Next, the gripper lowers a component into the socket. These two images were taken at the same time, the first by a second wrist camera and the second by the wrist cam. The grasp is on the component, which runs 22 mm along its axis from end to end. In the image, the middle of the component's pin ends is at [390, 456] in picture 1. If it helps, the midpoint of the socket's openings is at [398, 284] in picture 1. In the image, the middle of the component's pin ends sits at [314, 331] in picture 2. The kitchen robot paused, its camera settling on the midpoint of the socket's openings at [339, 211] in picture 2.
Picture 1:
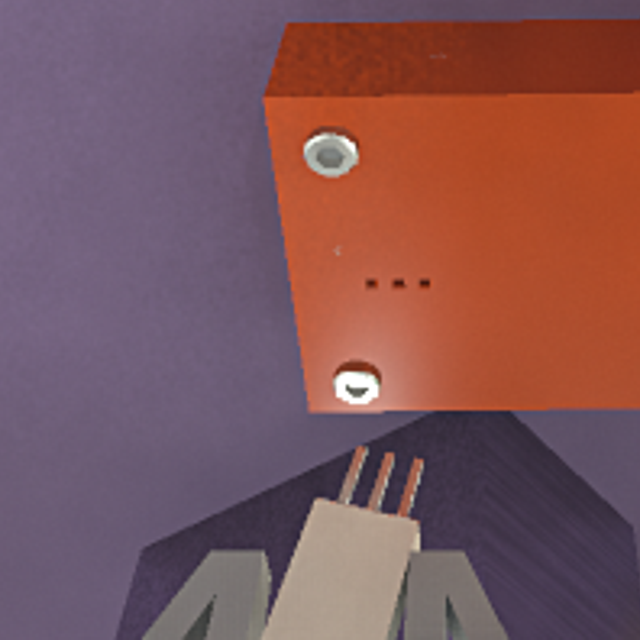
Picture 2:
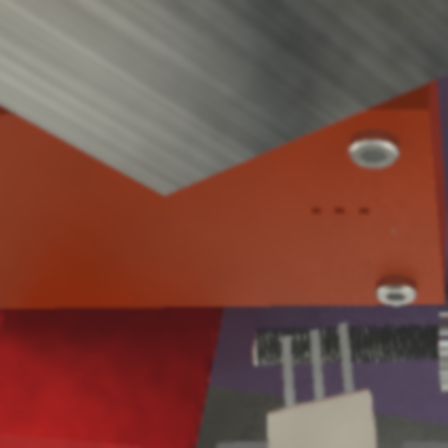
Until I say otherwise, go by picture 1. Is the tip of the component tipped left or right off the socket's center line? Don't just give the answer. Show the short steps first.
Tip at [390, 456]
10 mm back along its center line: [351, 574]
If it were straight, that would be at [378, 583]
The difference has a component of 28.2 px left
At about 13.08 px/mm, that's 28.2 / 13.08 = 2.2 mm
Its rear end leans asin(2.2 / 10) = 13° that way, so its tip points right
Answer: right
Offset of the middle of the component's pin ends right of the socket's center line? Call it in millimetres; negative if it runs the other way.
0.8
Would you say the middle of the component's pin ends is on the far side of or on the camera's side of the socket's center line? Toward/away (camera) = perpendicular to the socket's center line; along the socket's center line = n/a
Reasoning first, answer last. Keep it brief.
Picture 1: tip at [390, 456], socket at [398, 284]
Picture 2: tip at [314, 331], socket at [339, 211]
Let g be the gap along the axis, d the offset away from picture 1's camera, and s the offset to the right in picture 1
s ≈ 0.8 mm
In picture 1 it looks 13.5 mm out along the axis: 0.76 g + 0.65 d = 13.5
In picture 2 it looks 10.1 mm out along the axis: 0.89 g - 0.46 d + 0.02 s = 10.1
Solving: g = 13.8 mm, d = 4.7 mm
Answer: far side
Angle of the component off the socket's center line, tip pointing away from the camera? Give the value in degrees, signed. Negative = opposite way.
3
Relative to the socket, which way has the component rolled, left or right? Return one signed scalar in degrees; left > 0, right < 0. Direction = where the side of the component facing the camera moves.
-1
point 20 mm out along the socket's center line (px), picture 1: [377, 495]
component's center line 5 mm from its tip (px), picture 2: [319, 393]
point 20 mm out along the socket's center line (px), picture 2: [314, 429]
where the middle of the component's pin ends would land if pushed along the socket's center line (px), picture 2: [332, 187]
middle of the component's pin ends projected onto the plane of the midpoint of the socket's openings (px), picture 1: [402, 319]
